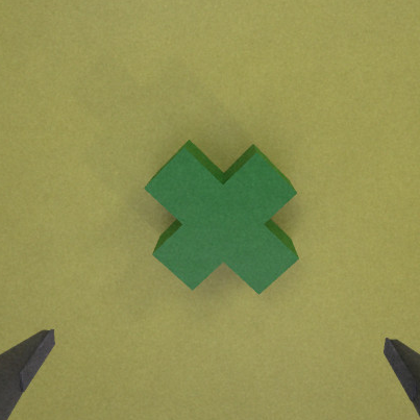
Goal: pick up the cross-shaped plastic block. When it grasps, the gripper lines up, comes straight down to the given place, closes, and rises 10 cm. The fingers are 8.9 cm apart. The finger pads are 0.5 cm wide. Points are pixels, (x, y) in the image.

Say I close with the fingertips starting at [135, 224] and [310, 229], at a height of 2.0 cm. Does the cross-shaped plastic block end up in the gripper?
Yes.
